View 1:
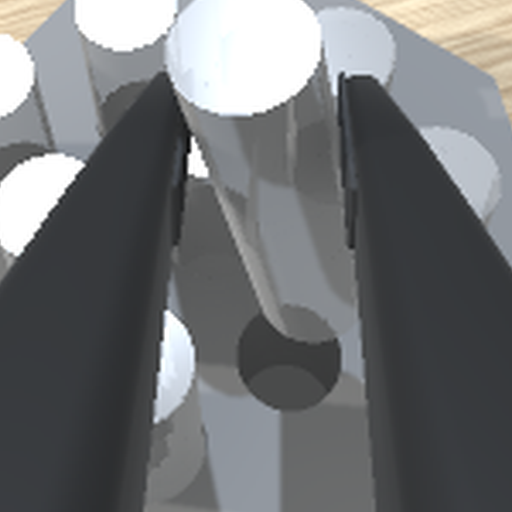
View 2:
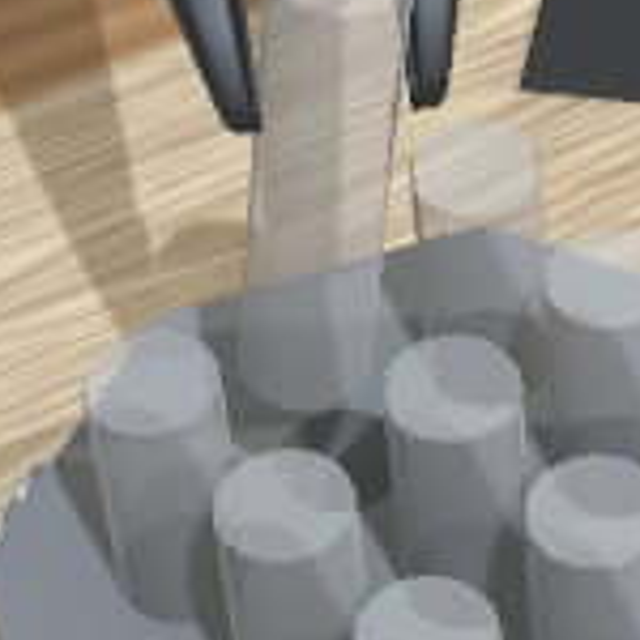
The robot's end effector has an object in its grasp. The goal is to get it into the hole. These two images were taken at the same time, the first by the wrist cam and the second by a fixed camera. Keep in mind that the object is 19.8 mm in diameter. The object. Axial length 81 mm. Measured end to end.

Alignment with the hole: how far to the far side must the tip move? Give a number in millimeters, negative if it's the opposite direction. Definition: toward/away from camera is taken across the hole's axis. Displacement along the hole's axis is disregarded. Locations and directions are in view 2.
3.0

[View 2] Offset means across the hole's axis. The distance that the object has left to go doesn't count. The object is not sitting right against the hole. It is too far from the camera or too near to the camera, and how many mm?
Too near to the camera, by 3.0 mm.

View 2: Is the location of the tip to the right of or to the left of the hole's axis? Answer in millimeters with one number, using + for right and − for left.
-3.8

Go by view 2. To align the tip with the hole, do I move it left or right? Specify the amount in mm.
Right, 3.8 mm

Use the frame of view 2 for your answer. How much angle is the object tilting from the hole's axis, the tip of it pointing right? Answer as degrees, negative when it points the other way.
-9
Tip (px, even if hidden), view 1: (314, 288)
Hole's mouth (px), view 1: (289, 356)
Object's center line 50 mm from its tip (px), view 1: (275, 158)
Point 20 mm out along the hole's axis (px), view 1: (291, 319)
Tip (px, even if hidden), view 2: (303, 365)
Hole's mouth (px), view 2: (341, 460)
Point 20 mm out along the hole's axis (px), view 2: (330, 378)
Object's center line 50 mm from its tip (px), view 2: (325, 128)
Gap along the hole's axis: 27.2 mm
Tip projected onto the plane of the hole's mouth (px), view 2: (318, 478)
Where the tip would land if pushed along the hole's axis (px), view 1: (308, 341)
